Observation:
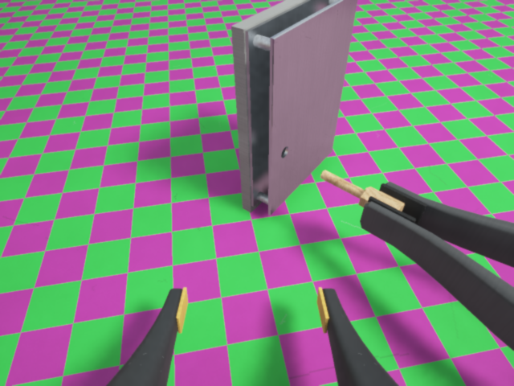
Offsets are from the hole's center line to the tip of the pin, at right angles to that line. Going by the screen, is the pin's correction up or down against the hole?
The correction is up on the screen.

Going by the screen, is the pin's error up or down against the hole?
The error is down on the screen.

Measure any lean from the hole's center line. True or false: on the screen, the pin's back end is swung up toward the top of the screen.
False

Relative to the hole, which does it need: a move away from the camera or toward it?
toward

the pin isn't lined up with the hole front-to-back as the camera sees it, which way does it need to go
forward, toward the camera

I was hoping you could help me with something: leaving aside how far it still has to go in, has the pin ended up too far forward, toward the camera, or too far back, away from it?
back
